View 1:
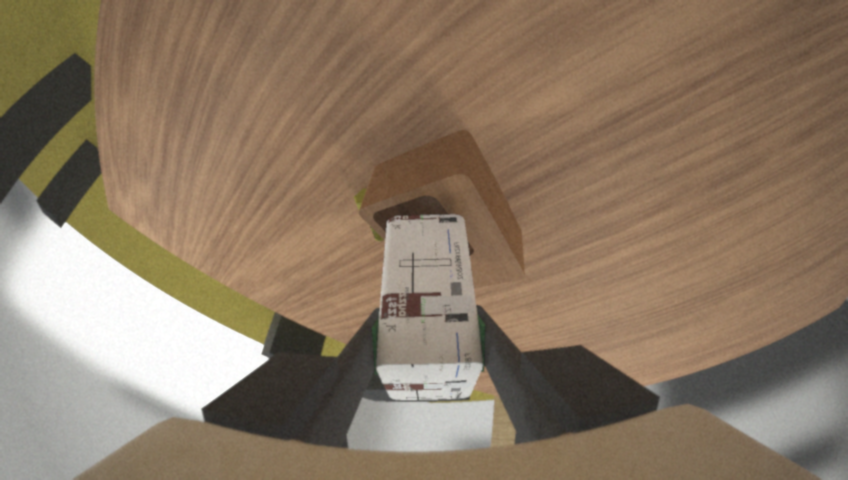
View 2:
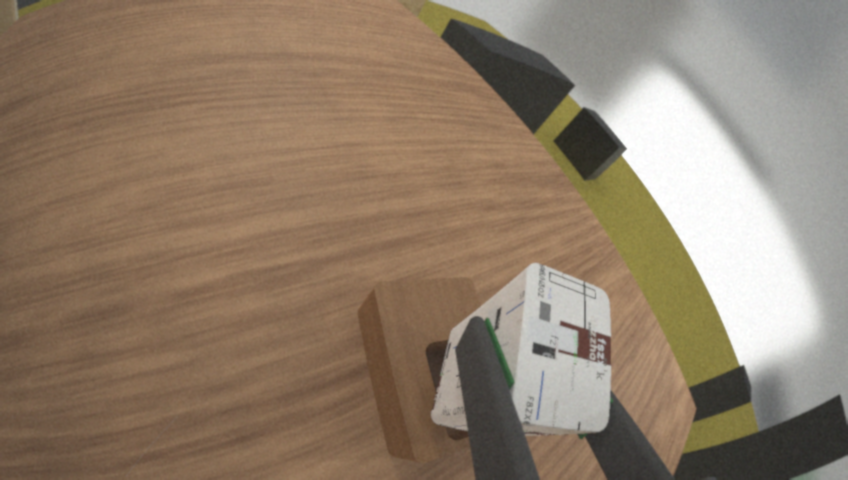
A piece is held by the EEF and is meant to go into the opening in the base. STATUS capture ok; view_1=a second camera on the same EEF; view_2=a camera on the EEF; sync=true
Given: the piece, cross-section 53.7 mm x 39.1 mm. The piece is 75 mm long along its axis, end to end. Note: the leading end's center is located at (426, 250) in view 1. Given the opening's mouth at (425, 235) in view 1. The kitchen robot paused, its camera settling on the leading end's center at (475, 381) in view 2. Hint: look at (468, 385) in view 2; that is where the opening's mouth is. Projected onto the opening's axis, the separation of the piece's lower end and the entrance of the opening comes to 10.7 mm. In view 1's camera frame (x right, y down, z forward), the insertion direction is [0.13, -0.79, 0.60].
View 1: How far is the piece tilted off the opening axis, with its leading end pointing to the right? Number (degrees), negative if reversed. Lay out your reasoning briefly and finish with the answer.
Leading end at (426, 250)
50 mm back along its center line: (428, 332)
If it were straight, that would be at (413, 335)
The difference has a component of 14.4 px to the right
At about 2.15 px/mm, that's 14.4 / 2.15 = 6.7 mm
Its rear end leans asin(6.7 / 50) = 8° that way, so its leading end points to the left
So: -8
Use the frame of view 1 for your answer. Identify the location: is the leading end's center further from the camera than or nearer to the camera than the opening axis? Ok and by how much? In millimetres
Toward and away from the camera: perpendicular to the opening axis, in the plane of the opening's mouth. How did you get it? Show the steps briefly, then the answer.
View 1: leading end at (426, 250), opening at (425, 235)
View 2: leading end at (475, 381), opening at (468, 385)
Let g be the gap along the axis, d the offset away from view 1's camera, and s the offset to the right in view 1
s ≈ 2.0 mm
In view 1 it looks 8.2 mm out along the axis: 0.79 g + 0.62 d = 8.2
In view 2 it looks -0.9 mm across the axis (down is positive): -0.81 d - 0.59 s = -0.9
Solving: g = 10.7 mm, d = -0.3 mm
So: 0.3 mm nearer
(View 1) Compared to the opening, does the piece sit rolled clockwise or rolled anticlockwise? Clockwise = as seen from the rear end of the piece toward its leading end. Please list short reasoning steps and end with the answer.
Across its leading end, its midline runs from (391, 251) to (461, 249)
Matched to the opening, that would run from (397, 261) to (458, 237)
So it's rolled about 29° clockwise
So: clockwise
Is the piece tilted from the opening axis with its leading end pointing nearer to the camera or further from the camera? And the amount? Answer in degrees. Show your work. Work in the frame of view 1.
If it were straight, the piece would be seen about 55° from end-on
It's seen about 49° from end-on
Its rear end leans 55 - 49 = 6° nearer to the camera, so its leading end points further from the camera
So: 6° further
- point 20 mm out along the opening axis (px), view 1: (420, 264)
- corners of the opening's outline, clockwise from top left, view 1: (368, 214), (432, 192), (477, 254), (420, 266)
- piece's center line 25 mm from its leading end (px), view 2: (498, 373)
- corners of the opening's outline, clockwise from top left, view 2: (422, 344), (482, 333), (509, 420), (449, 443)
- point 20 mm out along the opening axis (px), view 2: (489, 378)
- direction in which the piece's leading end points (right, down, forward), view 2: [-0.27, 0.52, 0.81]
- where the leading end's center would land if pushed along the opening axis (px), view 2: (465, 384)
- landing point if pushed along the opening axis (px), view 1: (428, 235)
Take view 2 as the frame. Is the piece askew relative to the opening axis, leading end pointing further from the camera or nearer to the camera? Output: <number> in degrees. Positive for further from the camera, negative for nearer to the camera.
10
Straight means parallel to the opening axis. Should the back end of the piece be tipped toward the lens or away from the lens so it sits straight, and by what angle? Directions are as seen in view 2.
Away from the lens, 10°
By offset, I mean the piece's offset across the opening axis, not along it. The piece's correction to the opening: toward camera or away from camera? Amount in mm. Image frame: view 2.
Away from camera, 1.8 mm.
